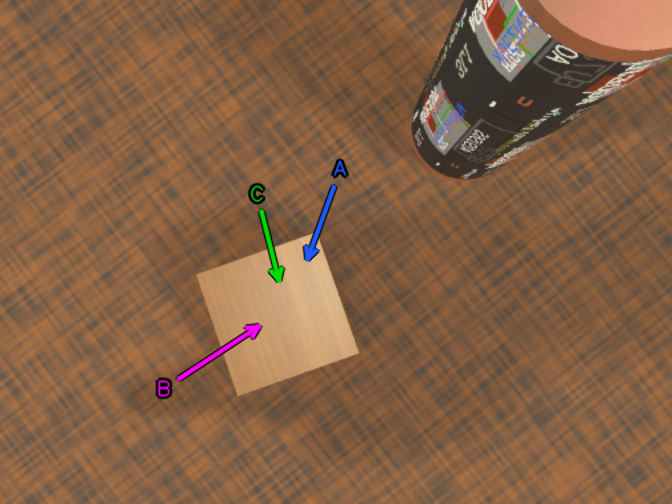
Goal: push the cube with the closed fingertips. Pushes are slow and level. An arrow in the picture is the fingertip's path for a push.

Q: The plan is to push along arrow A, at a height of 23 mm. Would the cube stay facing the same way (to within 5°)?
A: Yes.
